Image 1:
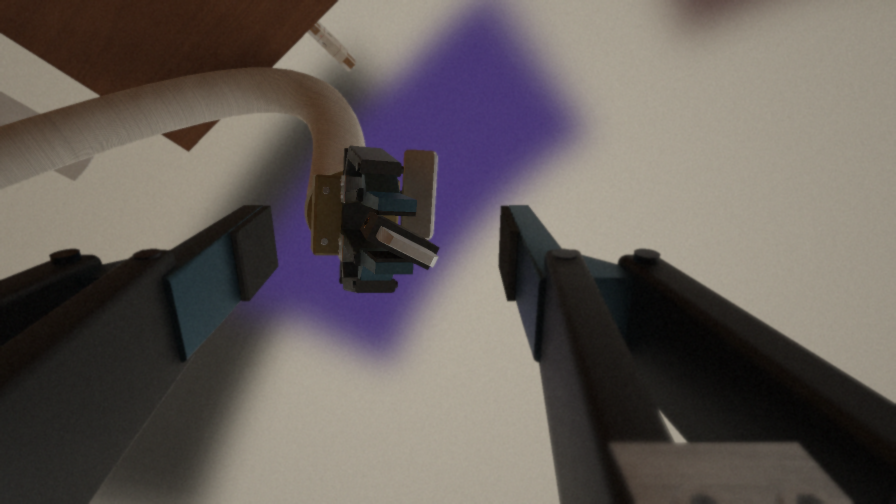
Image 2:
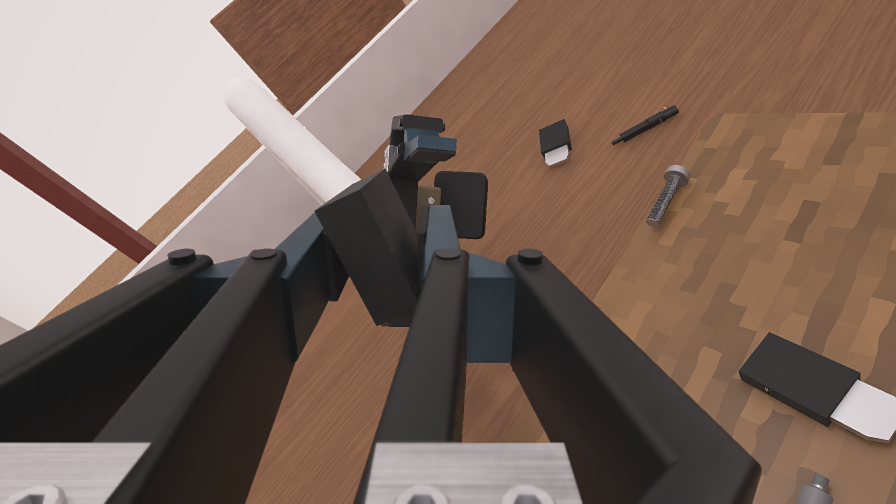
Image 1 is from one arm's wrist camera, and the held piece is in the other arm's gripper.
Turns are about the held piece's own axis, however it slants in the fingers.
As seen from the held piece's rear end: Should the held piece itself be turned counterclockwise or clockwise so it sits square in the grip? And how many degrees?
24.8 degrees clockwise
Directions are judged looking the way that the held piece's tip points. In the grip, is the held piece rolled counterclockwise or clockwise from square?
Counterclockwise
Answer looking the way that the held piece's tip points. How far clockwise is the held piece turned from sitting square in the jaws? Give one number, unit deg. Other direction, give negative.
-24.8
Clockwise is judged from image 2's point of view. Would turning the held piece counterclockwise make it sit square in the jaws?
No
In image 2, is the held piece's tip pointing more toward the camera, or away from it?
Away
